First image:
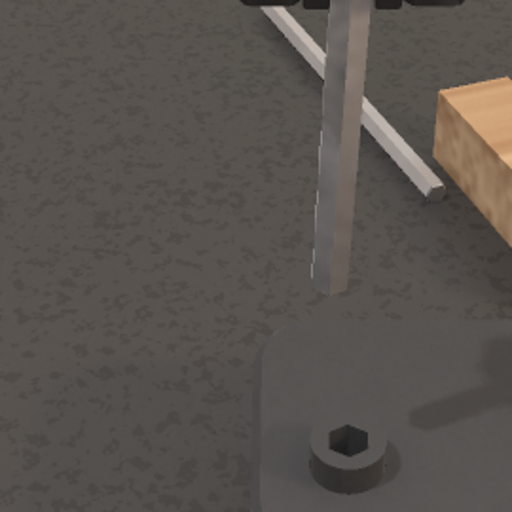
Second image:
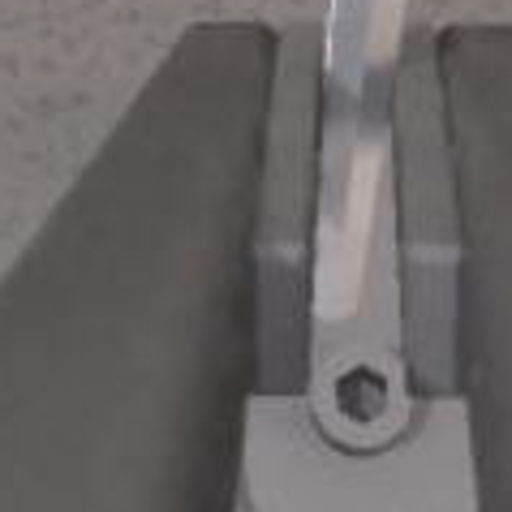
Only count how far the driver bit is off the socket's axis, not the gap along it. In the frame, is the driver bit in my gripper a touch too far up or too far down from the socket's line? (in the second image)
up
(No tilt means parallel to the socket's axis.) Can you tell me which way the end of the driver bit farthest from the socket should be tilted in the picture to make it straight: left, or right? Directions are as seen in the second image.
Left
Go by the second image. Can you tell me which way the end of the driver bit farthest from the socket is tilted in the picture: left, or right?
Right
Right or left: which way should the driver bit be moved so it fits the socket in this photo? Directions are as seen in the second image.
right
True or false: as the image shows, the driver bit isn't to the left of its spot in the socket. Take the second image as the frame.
False
